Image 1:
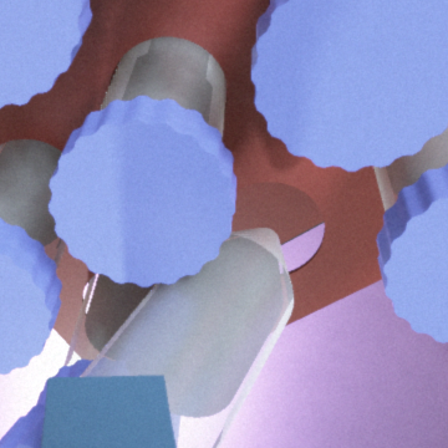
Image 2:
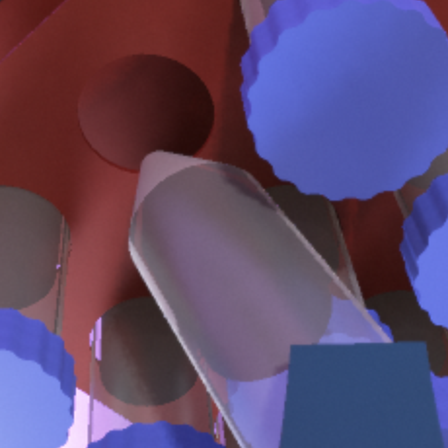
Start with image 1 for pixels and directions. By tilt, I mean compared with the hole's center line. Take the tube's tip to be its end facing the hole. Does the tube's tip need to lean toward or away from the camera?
It needs to lean toward the camera.
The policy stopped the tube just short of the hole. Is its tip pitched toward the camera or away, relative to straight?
Its tip is pitched away from the camera.
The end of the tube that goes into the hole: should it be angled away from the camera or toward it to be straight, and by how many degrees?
Toward the camera, 3°
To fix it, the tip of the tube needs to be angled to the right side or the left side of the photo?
It needs to be angled to the left side.
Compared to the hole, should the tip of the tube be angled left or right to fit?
Left.
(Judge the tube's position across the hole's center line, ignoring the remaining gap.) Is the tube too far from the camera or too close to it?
Too close to the camera, by 5 mm.
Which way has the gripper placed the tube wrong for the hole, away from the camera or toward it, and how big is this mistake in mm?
Toward the camera, 5 mm.
